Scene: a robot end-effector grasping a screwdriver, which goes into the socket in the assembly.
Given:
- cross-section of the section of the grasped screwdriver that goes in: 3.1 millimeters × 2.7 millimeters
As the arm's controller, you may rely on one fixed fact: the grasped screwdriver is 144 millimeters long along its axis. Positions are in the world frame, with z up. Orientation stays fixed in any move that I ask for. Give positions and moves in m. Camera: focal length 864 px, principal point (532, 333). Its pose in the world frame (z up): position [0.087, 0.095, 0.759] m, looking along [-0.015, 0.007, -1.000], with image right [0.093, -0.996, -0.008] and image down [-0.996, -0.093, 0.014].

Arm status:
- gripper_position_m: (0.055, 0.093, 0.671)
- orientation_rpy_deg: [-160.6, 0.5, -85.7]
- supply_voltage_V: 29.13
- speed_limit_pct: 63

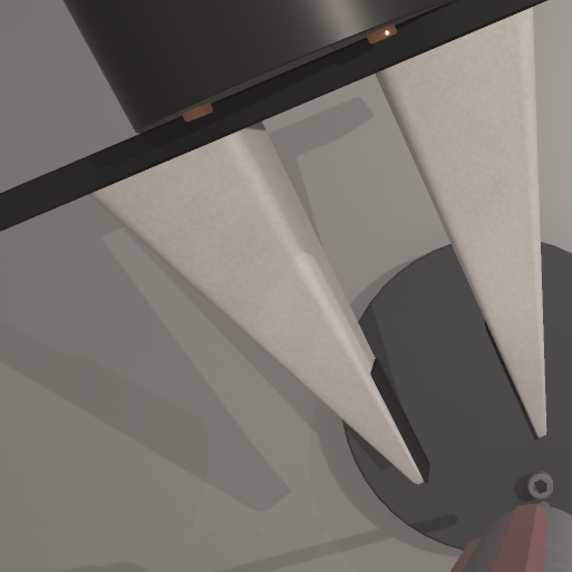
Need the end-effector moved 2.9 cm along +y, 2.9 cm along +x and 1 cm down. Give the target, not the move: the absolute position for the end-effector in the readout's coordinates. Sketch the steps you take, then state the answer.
Now at (0.055, 0.093, 0.671)
Move by (0.029, 0.029, -0.010)
x: 0.055 + 0.029 = 0.084
y: 0.093 + 0.029 = 0.122
z: 0.671 - 0.010 = 0.661
Answer: (0.084, 0.122, 0.661)

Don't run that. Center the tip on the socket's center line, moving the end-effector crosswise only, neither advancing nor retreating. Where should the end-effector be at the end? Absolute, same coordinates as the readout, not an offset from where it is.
(0.055, 0.094, 0.671)
